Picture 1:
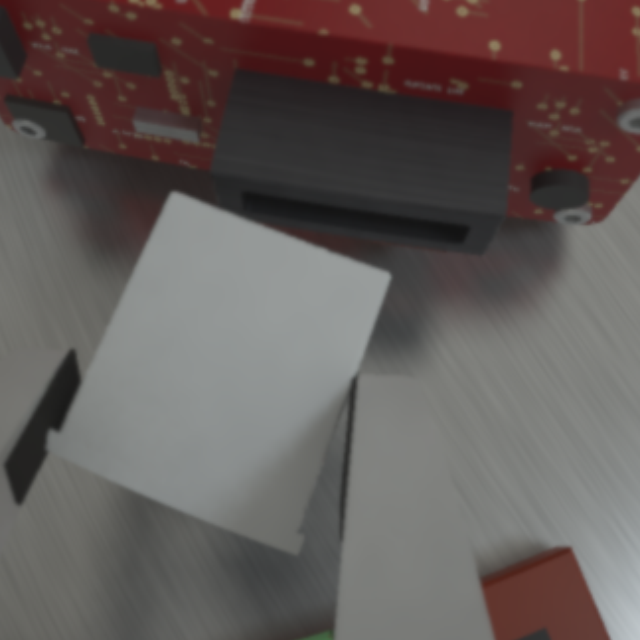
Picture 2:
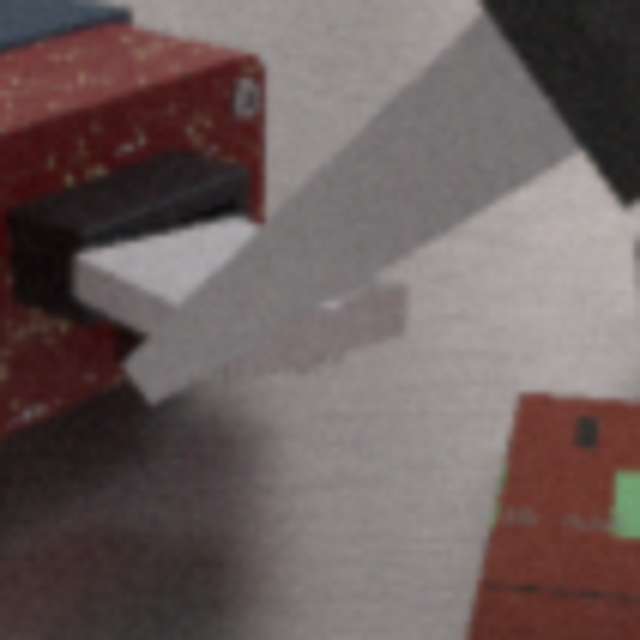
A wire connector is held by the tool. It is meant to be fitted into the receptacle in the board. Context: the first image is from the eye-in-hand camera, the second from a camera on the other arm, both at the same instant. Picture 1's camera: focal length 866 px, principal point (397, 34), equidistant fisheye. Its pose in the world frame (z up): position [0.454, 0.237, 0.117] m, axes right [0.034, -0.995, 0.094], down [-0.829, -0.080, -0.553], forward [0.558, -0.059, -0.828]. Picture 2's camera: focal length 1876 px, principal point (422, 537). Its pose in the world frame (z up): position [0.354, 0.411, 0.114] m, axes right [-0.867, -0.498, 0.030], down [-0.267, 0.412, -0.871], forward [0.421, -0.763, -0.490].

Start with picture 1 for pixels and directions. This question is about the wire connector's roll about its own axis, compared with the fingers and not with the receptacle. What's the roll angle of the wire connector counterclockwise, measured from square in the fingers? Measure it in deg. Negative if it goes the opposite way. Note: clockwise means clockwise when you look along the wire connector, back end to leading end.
-7.0

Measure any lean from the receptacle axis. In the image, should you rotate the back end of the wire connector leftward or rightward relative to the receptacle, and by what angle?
Rightward, 11.3°

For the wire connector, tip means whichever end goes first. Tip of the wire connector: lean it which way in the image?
Left

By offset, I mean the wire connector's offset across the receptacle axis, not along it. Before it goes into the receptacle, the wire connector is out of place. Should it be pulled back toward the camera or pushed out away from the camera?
Pushed out

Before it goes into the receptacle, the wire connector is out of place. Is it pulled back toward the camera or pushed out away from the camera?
Pulled back
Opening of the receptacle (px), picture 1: (354, 219)
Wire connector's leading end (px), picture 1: (279, 240)
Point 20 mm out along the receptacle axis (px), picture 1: (326, 402)
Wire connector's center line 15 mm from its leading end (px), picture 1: (224, 372)
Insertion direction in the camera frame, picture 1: [0.12, -0.82, 0.56]
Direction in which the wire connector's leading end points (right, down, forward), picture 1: [0.31, -0.78, 0.54]
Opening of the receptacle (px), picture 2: (173, 245)
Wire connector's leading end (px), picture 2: (159, 256)
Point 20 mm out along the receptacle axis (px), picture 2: (301, 283)
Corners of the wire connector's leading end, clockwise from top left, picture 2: (74, 254), (238, 216), (237, 259), (75, 299)
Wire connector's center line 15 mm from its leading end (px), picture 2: (239, 295)
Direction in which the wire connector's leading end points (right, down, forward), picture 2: [-0.69, -0.38, 0.61]
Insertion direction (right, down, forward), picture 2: [-0.82, -0.30, 0.49]
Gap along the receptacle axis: 4 mm
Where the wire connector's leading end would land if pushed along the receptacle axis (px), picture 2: (132, 248)
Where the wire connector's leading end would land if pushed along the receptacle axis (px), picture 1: (286, 202)
